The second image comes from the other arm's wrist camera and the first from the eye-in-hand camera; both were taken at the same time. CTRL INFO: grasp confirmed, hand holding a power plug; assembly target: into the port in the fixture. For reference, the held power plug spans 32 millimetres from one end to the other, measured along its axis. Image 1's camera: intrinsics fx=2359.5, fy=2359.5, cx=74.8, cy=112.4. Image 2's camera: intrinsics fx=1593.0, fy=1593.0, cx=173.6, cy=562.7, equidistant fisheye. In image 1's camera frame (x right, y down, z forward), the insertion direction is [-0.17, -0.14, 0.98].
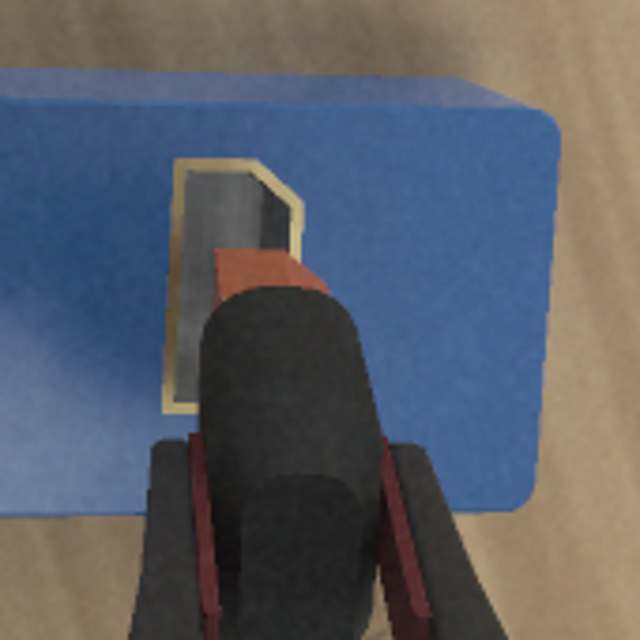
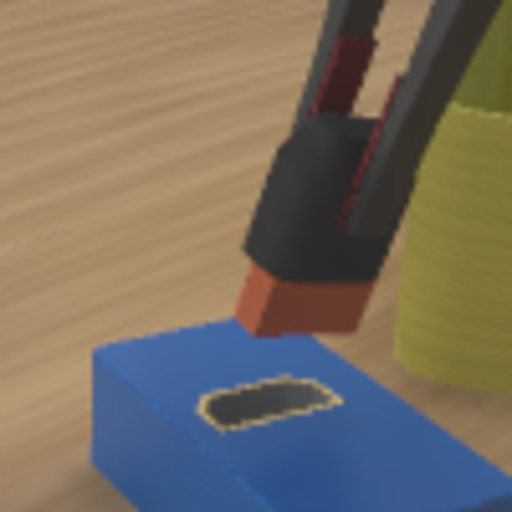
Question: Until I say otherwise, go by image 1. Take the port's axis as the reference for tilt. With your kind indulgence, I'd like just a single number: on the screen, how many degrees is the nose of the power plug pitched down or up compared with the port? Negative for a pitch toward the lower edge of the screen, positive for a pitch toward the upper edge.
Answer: +11°
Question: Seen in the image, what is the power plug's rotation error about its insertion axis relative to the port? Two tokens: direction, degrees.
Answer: anticlockwise 3
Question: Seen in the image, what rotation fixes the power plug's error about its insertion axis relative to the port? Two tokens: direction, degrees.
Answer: clockwise 3
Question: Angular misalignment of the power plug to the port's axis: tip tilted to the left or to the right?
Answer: right
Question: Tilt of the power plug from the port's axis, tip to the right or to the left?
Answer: right
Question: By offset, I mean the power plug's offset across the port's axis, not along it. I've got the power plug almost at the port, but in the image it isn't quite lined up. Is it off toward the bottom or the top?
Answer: bottom
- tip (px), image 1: (267, 361)
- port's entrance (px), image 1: (233, 287)
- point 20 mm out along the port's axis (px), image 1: (294, 344)
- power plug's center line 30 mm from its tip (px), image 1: (296, 555)
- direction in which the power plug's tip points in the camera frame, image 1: [0.01, -0.34, 0.94]
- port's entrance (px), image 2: (264, 401)
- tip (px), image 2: (288, 320)
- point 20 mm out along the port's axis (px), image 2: (273, 279)
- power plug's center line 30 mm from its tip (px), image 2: (357, 141)
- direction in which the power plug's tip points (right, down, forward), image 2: [-0.29, 0.78, 0.56]
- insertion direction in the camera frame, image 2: [-0.03, 0.84, 0.55]
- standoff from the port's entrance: 12.8 mm
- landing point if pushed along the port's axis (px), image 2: (282, 397)
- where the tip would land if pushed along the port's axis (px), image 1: (229, 324)
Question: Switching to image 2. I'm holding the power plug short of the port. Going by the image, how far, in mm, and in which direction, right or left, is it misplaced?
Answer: 2.7 mm, right
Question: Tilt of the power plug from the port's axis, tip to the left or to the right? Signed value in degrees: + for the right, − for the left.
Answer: -15
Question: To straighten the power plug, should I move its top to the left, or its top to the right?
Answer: Top to the left
